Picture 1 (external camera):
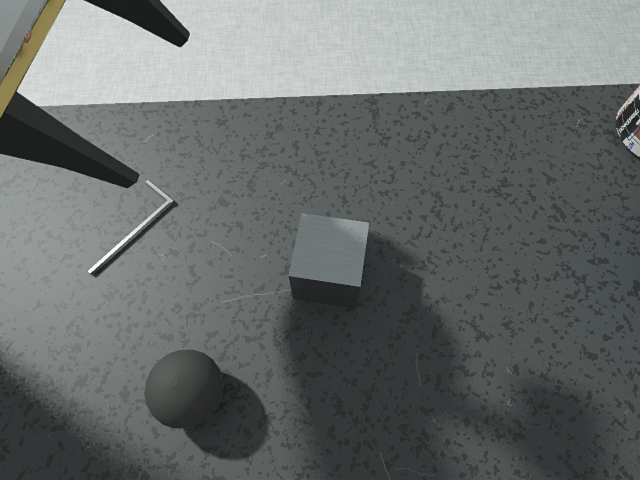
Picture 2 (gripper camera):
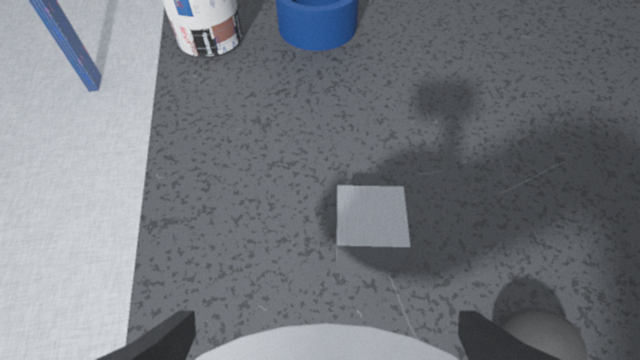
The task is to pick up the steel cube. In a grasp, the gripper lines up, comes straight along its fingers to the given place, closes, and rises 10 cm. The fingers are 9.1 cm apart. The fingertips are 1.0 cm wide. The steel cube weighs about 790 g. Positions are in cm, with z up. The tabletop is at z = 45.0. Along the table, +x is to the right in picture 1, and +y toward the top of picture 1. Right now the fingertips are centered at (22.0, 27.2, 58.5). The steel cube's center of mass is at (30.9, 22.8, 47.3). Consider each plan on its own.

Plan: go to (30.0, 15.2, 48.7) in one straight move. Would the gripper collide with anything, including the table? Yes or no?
Yes

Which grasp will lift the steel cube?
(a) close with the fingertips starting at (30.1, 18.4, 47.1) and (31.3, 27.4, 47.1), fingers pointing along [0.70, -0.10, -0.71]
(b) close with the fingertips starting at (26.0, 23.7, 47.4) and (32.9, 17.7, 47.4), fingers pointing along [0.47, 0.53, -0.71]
(a)

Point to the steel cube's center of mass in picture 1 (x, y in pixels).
(329, 262)

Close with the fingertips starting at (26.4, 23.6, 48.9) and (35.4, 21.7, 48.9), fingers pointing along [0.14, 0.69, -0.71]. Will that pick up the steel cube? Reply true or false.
true

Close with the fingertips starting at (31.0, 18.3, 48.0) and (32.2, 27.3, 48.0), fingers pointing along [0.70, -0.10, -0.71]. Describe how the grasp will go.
It's held firmly, and lifts cleanly.
